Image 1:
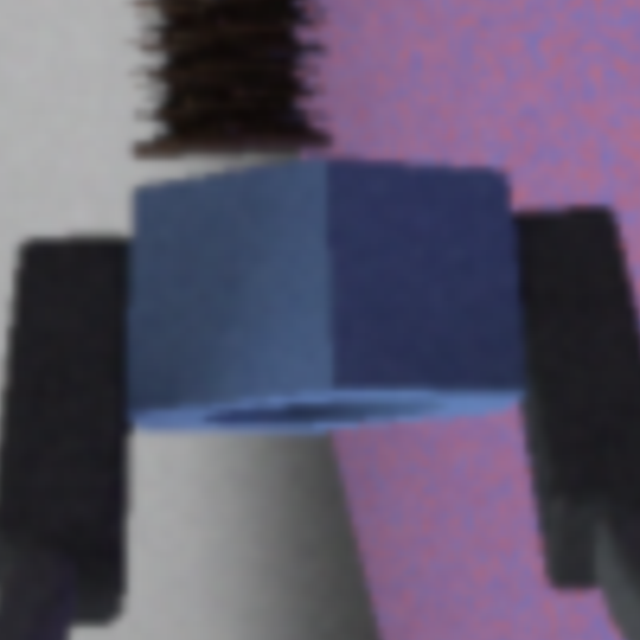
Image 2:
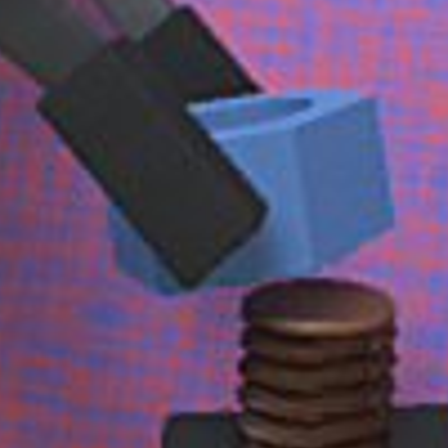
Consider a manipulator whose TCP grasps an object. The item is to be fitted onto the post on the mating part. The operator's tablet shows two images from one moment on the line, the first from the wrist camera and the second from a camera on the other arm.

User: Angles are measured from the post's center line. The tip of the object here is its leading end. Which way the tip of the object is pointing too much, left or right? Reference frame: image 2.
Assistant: It points too much to the right.
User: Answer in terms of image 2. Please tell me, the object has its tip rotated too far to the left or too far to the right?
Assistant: Too far to the right.
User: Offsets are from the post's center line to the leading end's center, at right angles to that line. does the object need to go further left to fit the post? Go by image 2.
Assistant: no
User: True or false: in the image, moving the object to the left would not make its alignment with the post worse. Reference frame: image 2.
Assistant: False
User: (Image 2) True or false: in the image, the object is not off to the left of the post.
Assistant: False
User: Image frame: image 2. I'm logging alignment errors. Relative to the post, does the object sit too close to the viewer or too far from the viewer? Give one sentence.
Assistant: It sits too far from the viewer.
